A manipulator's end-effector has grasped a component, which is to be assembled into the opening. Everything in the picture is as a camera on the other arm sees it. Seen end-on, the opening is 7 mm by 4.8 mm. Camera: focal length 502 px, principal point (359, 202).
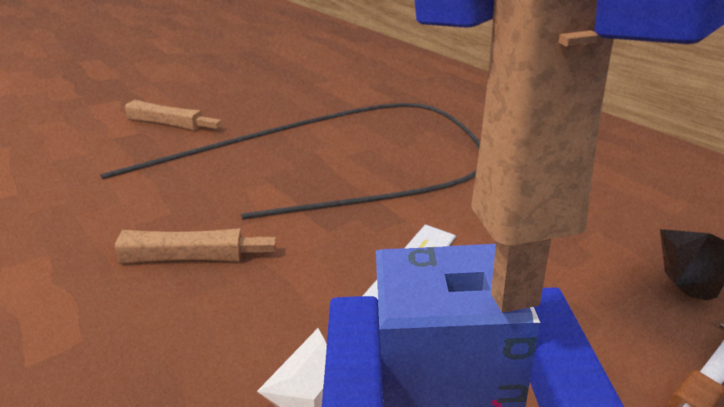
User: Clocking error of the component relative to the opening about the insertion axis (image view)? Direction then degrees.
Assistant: CCW 10 deg
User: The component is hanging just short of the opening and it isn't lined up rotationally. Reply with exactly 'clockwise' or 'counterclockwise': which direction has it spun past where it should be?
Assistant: counterclockwise
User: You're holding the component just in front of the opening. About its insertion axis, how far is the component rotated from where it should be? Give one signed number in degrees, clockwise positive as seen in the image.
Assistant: -10°
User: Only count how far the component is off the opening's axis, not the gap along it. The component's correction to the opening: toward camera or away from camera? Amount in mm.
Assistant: Away from camera, 6 mm.
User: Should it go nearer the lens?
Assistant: No
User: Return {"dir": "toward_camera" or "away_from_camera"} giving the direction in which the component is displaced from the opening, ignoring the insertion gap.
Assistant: {"dir": "toward_camera"}
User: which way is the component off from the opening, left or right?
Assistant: right
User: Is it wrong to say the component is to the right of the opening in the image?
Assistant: No
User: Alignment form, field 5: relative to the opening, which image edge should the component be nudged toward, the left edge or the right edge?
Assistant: Left edge
